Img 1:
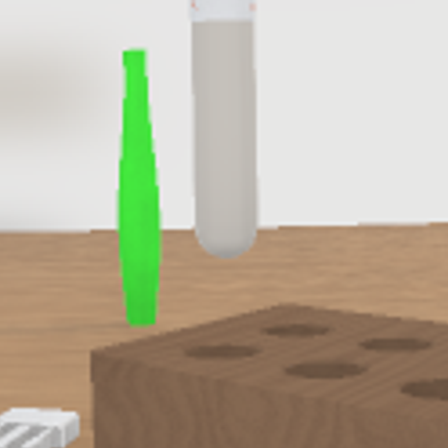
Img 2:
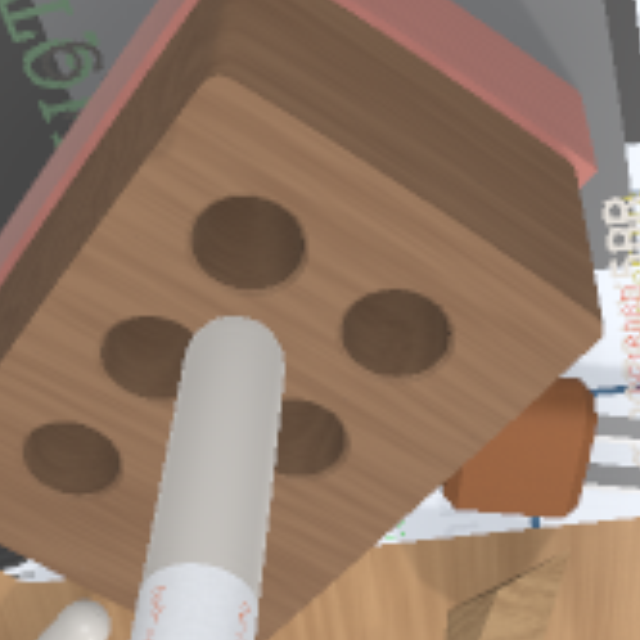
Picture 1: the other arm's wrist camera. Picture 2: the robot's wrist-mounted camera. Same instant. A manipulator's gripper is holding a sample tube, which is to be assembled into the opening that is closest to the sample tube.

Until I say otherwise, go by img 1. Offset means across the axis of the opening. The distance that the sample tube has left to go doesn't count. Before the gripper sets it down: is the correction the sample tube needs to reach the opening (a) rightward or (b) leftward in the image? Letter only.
b
